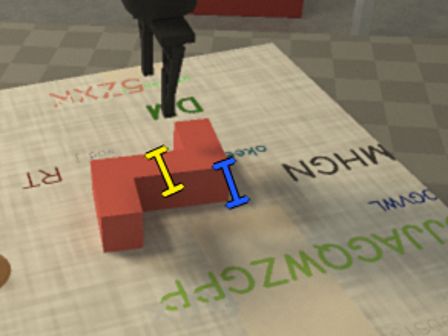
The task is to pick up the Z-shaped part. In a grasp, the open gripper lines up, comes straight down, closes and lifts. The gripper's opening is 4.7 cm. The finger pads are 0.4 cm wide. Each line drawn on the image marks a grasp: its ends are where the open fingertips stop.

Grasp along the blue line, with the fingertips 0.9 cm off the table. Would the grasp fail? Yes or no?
Yes
